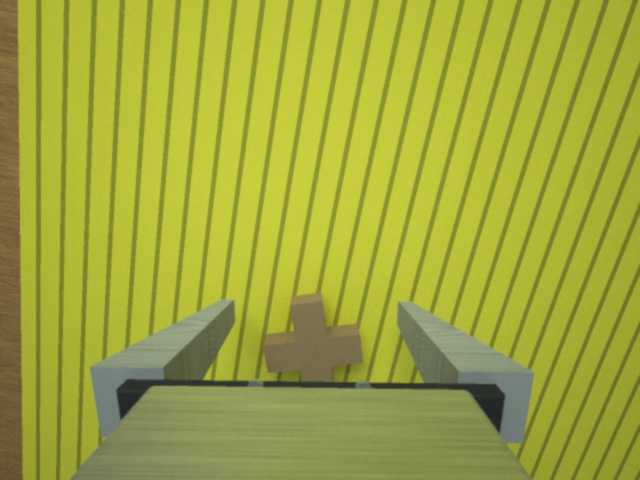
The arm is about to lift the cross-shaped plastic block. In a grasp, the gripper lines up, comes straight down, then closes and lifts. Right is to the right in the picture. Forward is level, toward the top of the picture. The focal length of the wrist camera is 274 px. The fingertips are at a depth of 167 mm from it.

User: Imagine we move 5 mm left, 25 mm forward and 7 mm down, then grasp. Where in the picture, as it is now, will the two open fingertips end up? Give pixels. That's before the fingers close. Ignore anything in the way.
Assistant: [228, 267] and [388, 269]

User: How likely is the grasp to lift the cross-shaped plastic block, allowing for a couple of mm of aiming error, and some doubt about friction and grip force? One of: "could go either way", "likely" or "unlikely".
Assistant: unlikely
